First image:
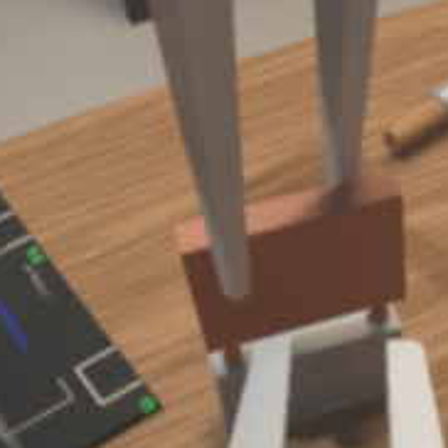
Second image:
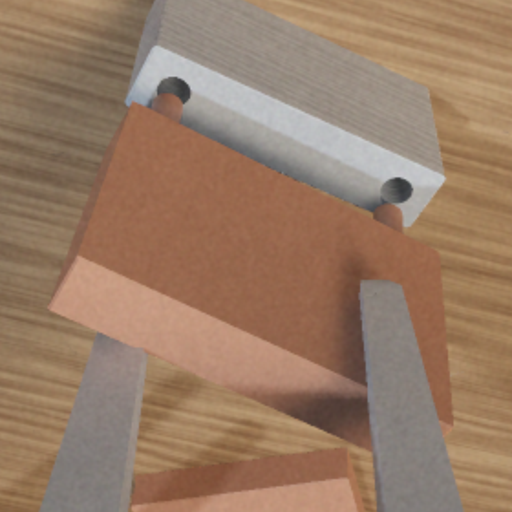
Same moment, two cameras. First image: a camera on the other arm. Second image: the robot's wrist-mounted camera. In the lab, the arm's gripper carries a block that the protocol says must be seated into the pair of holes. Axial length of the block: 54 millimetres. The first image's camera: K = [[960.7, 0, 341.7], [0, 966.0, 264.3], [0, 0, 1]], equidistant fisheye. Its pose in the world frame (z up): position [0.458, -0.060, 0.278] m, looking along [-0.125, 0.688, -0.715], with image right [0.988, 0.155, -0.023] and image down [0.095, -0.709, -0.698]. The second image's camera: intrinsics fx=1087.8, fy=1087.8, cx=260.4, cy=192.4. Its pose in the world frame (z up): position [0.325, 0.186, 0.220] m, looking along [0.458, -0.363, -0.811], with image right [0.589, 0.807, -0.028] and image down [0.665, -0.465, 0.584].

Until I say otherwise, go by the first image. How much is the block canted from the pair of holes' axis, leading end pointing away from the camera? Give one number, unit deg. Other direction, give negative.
+1.4
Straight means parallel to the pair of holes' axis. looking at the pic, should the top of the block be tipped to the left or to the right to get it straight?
right
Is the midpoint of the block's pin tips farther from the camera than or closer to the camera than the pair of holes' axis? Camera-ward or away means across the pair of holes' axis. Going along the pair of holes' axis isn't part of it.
Closer
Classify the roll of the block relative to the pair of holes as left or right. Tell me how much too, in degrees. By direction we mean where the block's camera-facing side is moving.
Left, 1.2°
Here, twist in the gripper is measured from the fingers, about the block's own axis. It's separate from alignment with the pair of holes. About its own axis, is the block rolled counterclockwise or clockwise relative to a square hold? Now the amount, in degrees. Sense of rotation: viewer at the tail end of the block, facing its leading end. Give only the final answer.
Clockwise, 27.1°
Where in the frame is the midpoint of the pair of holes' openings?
[304, 335]
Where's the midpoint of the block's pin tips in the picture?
[307, 340]
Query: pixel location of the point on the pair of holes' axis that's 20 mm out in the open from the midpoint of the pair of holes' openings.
[300, 290]
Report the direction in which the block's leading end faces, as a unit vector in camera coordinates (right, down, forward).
[0.07, 0.68, 0.73]
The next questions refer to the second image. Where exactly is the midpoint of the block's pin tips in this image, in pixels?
[280, 160]
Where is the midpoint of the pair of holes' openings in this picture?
[288, 142]
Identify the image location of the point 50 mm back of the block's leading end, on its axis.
[257, 350]
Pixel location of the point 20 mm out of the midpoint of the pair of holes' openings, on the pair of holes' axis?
[287, 208]
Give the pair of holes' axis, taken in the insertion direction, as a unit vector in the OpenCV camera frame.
[0.03, -0.58, 0.81]
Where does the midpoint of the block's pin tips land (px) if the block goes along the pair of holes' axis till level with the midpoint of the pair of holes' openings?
[280, 156]
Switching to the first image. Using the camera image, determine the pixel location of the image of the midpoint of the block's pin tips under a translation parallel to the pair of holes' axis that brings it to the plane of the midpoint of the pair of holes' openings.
[307, 343]
